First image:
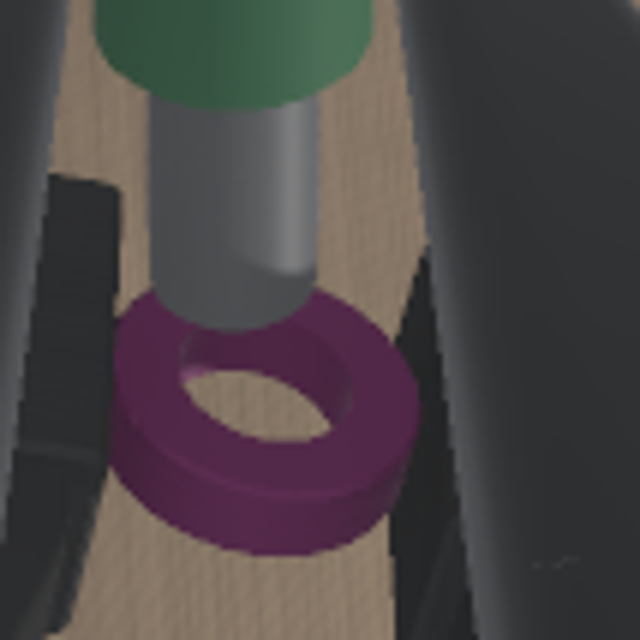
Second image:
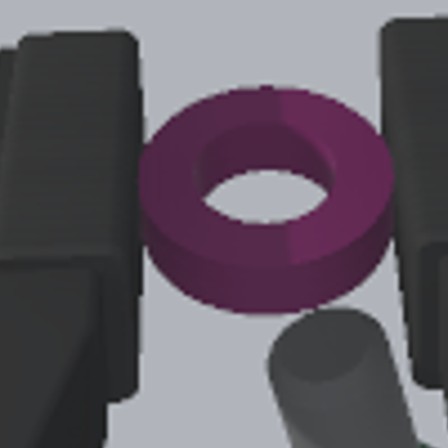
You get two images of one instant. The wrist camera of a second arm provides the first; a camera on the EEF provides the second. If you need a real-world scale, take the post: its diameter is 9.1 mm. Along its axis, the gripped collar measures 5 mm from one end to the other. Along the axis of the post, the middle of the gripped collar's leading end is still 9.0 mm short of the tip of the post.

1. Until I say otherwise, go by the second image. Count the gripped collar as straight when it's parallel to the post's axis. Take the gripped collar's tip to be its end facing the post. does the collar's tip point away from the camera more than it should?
yes
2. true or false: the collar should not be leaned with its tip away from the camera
true
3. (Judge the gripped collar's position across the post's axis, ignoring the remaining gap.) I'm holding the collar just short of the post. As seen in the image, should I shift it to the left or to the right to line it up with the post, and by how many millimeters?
To the right, 1.3 mm
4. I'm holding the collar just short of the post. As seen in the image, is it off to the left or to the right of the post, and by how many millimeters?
To the left, 1.3 mm
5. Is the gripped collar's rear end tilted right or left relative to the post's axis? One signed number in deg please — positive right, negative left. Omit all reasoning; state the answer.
+12
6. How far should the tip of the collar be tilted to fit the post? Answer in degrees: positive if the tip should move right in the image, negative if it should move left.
+12°
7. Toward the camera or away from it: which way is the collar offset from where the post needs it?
Away
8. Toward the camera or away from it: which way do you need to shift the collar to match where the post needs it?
Toward
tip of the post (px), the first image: [233, 289]
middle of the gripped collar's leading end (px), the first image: [266, 374]
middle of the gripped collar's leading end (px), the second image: [267, 220]
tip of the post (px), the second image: [324, 343]
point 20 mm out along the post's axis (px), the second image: [256, 126]
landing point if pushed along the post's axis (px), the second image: [296, 314]
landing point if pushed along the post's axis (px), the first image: [266, 249]
